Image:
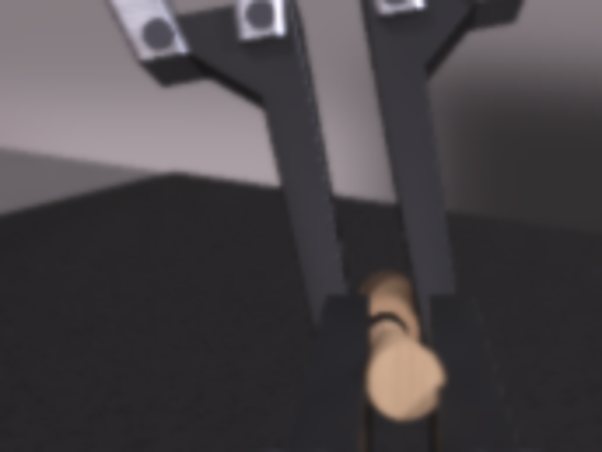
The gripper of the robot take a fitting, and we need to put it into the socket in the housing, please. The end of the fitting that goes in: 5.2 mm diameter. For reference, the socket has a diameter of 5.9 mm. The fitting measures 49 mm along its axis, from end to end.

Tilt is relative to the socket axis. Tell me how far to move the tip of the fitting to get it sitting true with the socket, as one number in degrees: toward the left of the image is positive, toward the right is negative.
-3°
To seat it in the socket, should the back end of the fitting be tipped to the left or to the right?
left
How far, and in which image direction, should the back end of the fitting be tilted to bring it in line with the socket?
3° to the left
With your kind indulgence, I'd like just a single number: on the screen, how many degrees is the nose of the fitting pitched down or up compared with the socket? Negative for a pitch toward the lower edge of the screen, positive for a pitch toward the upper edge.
-7°
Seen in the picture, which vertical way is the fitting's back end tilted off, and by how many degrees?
Up, 7°
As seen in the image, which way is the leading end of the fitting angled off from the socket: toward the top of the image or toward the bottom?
bottom
